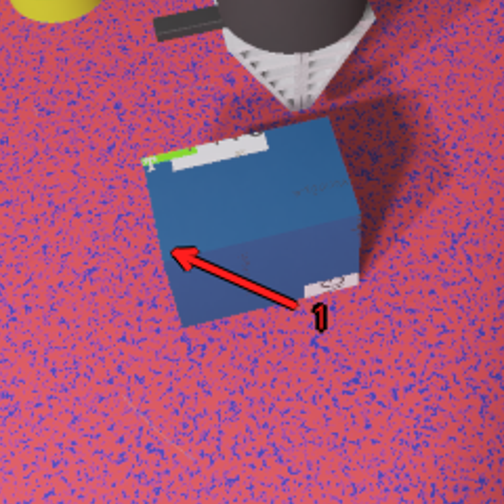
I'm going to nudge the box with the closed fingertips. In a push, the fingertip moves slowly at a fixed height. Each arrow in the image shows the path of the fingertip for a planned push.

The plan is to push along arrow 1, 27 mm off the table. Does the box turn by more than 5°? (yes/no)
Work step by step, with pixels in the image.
The push goes from (293, 305) to (175, 252).
In the image, it goes mostly left.
The center of mass is at (254, 224). Projected to the push's height, it's at (254, 230).
The push's line passes below the center of mass.
Pushing left, below the center of mass, turns it clockwise.
Answer: yes
